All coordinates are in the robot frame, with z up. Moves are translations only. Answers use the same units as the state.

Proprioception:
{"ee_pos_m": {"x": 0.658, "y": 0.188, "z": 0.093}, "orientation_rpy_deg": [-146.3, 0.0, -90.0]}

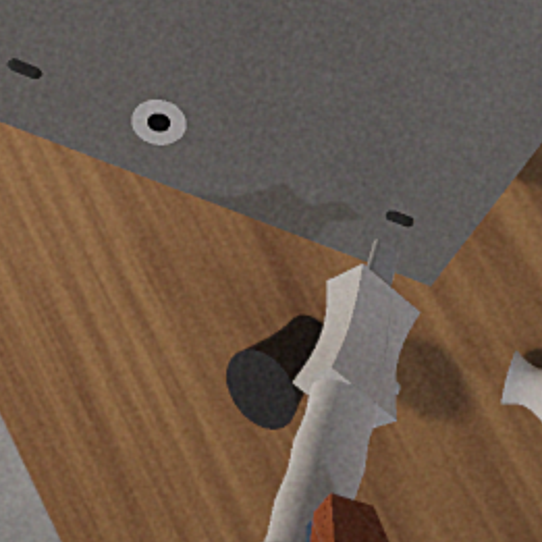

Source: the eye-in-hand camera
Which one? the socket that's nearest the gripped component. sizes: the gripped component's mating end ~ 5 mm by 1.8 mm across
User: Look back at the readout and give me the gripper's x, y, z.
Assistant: {"x": 0.658, "y": 0.188, "z": 0.093}
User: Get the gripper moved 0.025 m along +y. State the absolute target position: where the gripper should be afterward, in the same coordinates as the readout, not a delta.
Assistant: {"x": 0.658, "y": 0.213, "z": 0.093}
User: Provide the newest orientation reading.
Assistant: [-146.3, 0.0, -90.0]
